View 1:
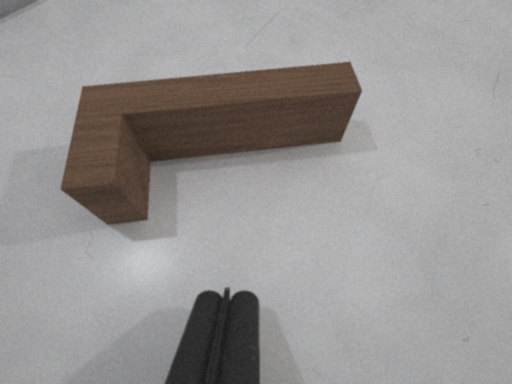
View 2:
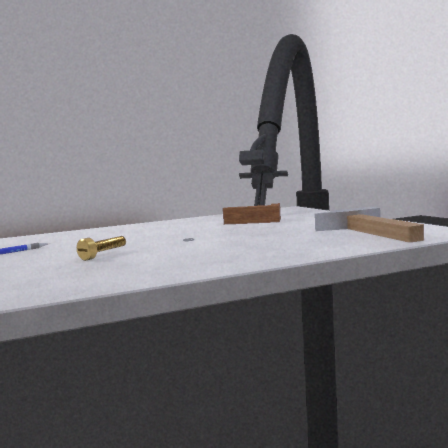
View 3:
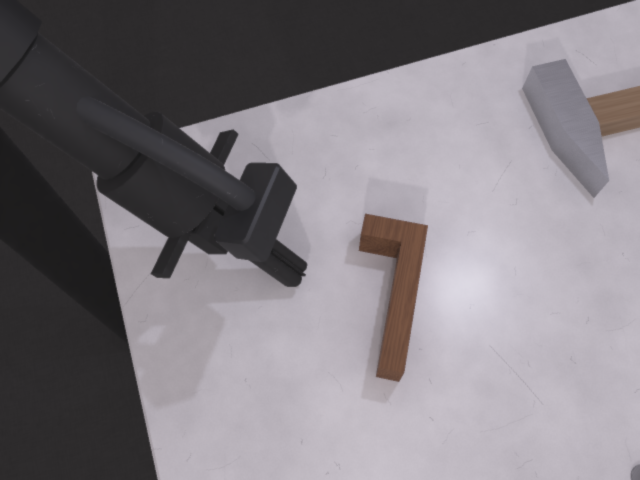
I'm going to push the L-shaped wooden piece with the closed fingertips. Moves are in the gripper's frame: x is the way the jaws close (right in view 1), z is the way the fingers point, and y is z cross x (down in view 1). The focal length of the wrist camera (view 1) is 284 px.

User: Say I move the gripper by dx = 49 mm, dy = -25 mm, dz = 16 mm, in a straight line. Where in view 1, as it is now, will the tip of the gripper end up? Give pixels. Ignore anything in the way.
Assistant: [363, 225]

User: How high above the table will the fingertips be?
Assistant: 11 mm

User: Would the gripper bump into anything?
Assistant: No.

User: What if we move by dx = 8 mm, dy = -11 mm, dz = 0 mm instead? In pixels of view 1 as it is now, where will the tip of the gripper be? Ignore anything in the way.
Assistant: [251, 280]

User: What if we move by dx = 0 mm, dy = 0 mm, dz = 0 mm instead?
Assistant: [227, 310]

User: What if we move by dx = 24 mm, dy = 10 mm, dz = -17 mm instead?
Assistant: [307, 379]

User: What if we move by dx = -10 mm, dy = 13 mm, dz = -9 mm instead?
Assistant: [193, 365]
